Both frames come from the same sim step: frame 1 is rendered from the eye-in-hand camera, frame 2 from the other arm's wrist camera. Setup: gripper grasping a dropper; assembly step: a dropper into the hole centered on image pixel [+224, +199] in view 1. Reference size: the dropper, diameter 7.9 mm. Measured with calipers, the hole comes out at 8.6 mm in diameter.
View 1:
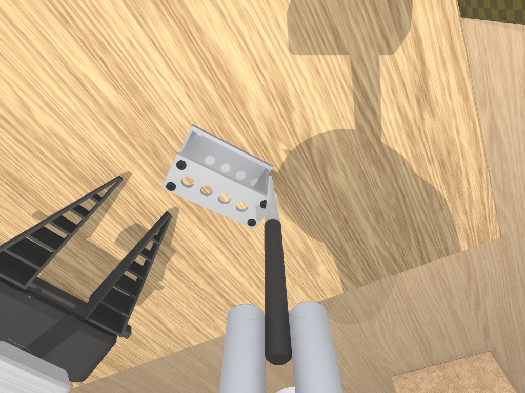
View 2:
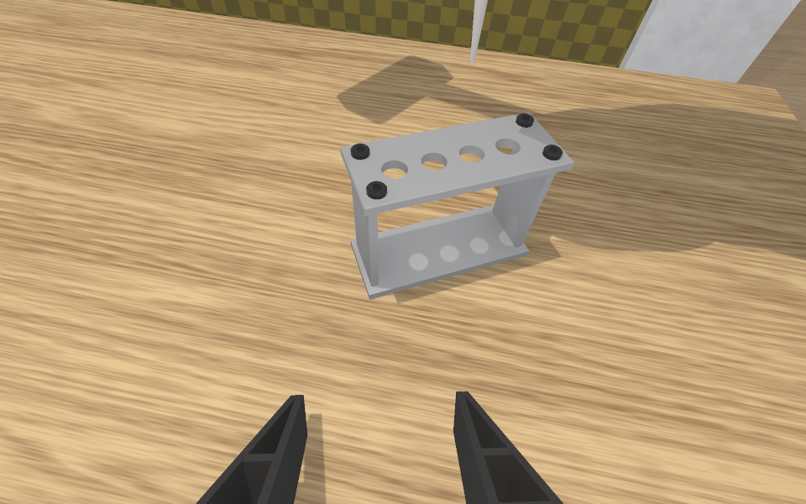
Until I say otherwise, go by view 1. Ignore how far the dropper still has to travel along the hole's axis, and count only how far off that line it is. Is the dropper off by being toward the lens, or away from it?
Toward the lens, 27 mm.

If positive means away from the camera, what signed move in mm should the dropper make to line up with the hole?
+27 mm

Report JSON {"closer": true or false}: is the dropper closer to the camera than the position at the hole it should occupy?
{"closer": true}

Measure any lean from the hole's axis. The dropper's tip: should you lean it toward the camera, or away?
toward

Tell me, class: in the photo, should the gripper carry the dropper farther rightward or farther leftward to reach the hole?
It should carry it farther leftward.

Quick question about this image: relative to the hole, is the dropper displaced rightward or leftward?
It's displaced rightward.
